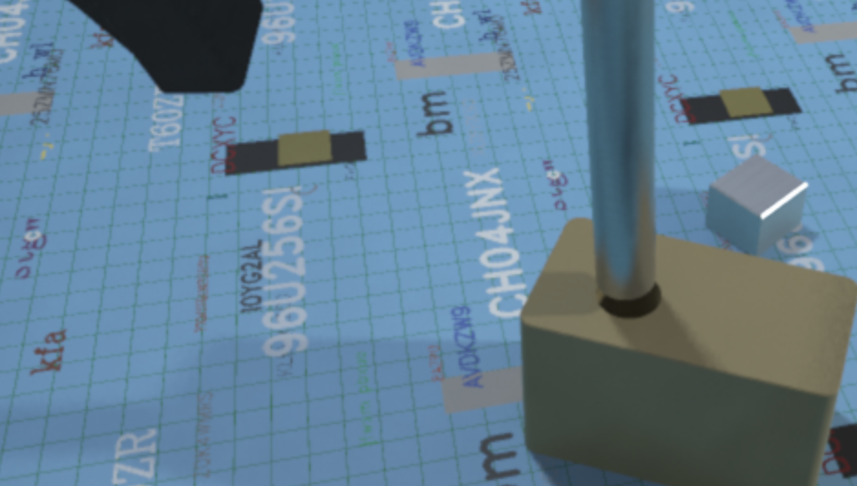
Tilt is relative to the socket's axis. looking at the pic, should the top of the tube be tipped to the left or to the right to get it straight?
right
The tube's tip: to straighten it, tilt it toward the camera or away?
Toward, by 3°.
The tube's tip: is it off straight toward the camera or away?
Away, by 3°.
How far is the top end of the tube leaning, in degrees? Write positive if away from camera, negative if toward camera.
-3°
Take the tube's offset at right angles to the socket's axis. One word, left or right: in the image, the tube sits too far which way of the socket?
left
